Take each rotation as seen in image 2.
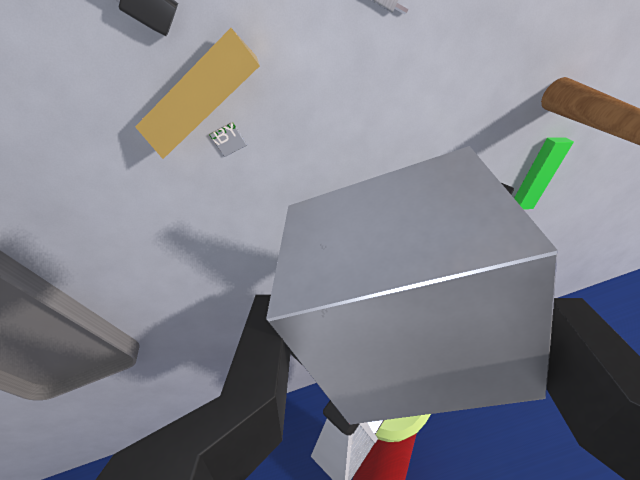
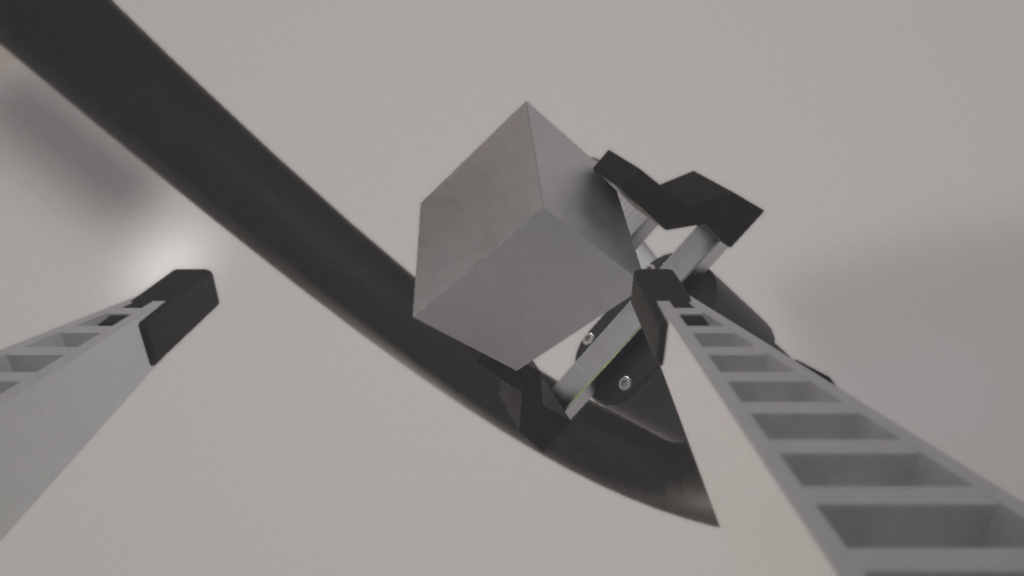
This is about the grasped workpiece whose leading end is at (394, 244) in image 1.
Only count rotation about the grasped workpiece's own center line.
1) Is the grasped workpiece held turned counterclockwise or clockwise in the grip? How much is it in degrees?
clockwise, 22 degrees
